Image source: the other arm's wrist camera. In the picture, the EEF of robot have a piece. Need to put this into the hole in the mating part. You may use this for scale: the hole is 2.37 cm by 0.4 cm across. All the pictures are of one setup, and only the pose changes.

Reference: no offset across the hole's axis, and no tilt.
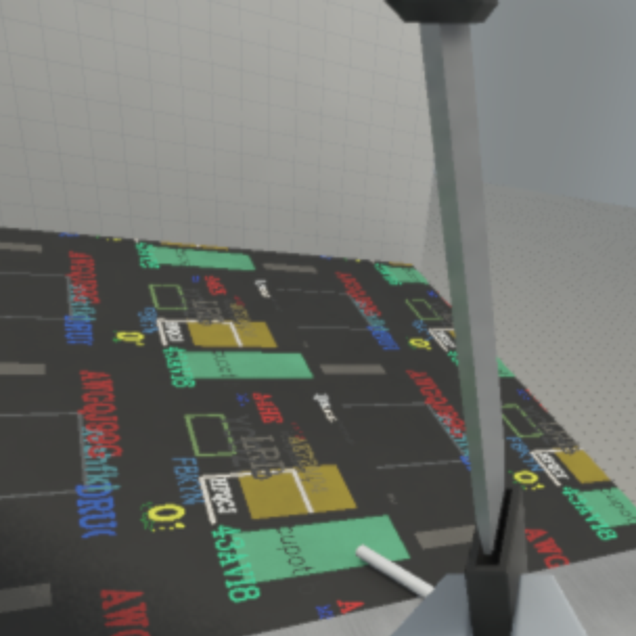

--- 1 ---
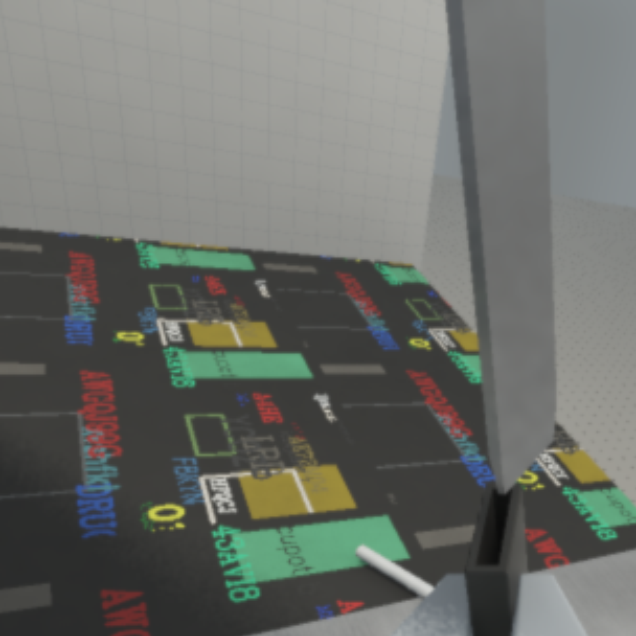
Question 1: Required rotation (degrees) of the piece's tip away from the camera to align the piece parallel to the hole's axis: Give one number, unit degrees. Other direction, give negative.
0
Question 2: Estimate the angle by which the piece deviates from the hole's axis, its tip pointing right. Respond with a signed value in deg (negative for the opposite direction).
0

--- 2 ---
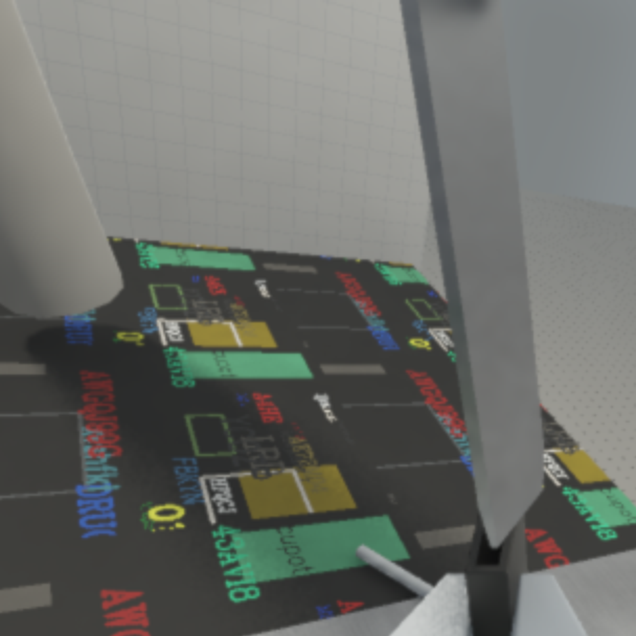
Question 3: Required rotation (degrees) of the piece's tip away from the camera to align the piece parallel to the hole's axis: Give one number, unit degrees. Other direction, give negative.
5
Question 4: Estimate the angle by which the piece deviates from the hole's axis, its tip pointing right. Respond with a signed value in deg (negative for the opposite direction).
2

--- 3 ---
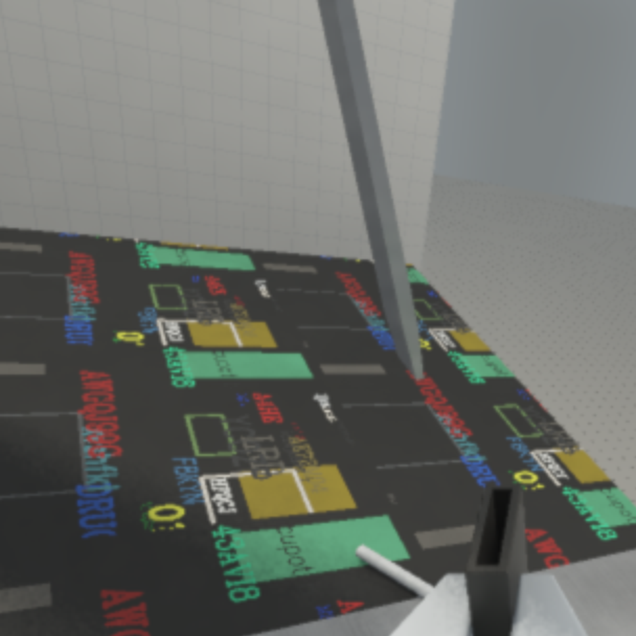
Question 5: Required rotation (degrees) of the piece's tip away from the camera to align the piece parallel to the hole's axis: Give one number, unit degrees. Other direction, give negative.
10
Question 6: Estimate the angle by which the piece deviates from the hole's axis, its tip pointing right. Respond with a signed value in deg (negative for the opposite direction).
3

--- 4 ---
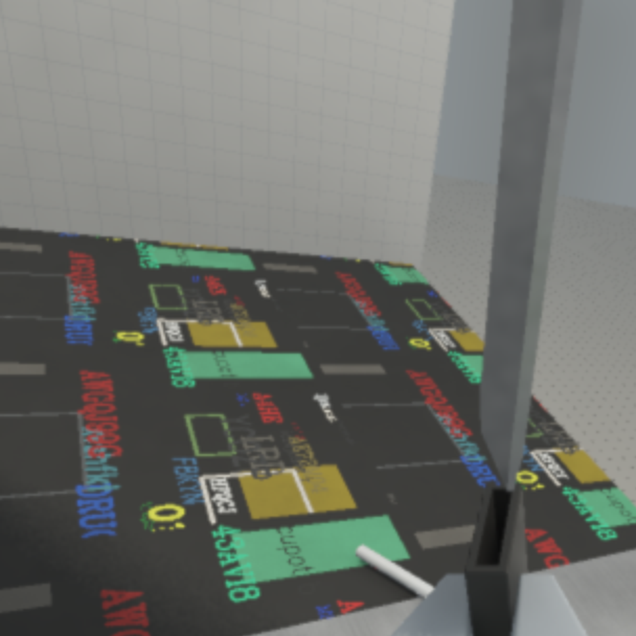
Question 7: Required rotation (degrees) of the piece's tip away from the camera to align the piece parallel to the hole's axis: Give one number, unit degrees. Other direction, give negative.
-2
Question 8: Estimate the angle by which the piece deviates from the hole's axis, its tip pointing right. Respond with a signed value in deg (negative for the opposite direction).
-9
